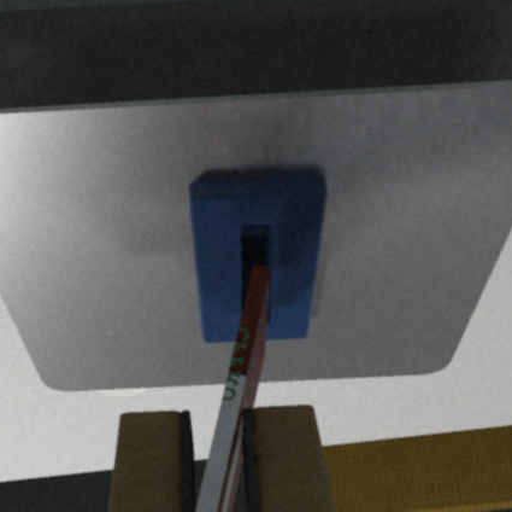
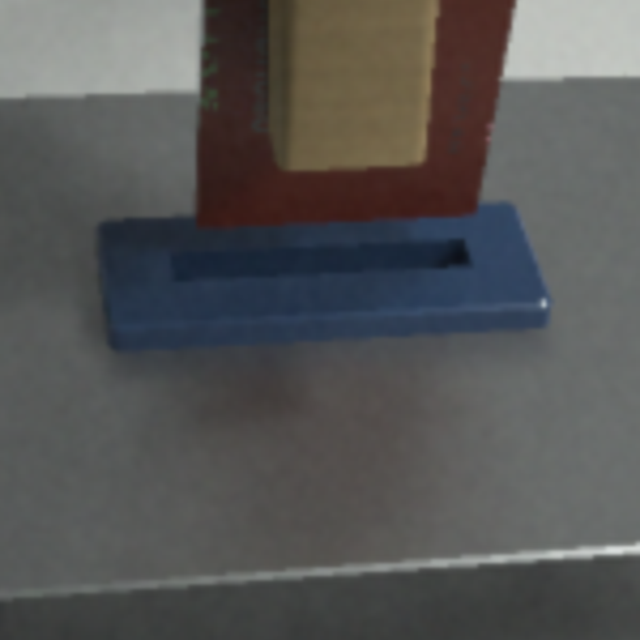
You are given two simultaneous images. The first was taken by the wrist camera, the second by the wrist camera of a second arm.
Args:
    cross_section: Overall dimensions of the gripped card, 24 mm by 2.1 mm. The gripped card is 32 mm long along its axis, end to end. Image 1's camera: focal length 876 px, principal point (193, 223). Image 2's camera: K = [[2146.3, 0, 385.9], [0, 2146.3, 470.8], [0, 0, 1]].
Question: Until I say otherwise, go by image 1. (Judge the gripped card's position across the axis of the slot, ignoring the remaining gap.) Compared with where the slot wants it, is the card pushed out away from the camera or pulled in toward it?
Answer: Pushed out
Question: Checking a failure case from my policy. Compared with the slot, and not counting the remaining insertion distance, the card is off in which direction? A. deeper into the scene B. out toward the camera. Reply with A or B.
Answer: A
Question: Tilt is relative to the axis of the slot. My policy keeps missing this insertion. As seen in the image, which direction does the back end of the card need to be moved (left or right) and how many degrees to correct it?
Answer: Right, 15 degrees
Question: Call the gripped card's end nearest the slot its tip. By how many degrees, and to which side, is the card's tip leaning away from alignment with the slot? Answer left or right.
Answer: 15 degrees, right
